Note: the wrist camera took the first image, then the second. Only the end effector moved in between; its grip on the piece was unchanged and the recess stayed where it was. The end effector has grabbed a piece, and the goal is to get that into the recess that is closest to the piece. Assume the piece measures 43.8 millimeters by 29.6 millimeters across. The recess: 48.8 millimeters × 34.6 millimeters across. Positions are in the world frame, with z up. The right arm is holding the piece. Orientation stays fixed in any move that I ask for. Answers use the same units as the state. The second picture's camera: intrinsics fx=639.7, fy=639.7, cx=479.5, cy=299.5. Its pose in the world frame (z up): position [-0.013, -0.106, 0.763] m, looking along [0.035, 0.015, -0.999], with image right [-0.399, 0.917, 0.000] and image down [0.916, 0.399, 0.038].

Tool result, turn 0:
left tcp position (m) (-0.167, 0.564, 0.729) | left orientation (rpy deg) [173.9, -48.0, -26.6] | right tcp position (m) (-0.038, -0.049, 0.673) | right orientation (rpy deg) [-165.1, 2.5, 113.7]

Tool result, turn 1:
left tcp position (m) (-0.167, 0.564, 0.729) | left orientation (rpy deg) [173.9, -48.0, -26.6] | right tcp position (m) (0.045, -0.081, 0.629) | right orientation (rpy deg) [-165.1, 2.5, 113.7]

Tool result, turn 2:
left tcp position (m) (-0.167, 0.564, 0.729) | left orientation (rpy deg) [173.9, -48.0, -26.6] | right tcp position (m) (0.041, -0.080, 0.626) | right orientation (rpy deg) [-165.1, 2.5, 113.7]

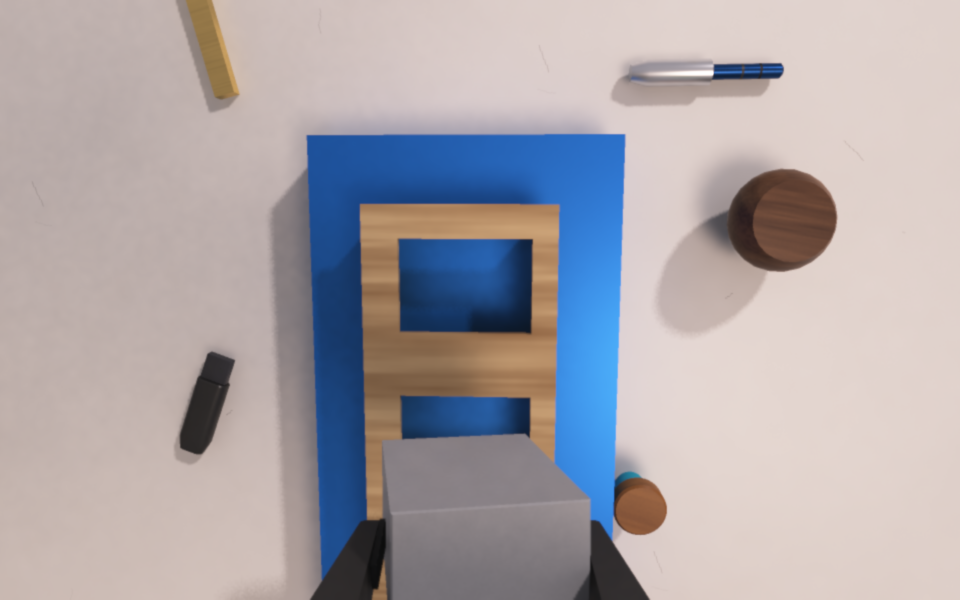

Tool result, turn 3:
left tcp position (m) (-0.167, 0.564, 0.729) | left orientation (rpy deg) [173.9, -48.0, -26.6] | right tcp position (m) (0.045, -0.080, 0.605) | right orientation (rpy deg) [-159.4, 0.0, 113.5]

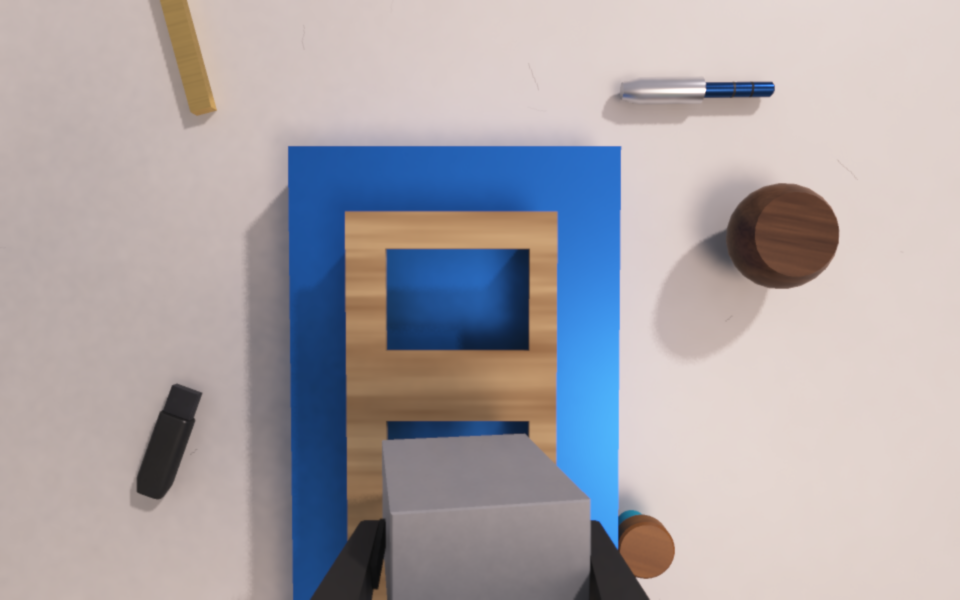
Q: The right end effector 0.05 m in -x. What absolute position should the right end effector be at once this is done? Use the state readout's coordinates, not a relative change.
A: (-0.005, -0.080, 0.605)

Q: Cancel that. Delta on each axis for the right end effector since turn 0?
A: (0.083, -0.031, -0.068)

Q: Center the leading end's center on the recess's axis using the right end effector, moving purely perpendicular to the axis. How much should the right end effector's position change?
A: (0.002, 0.001, 0.000)
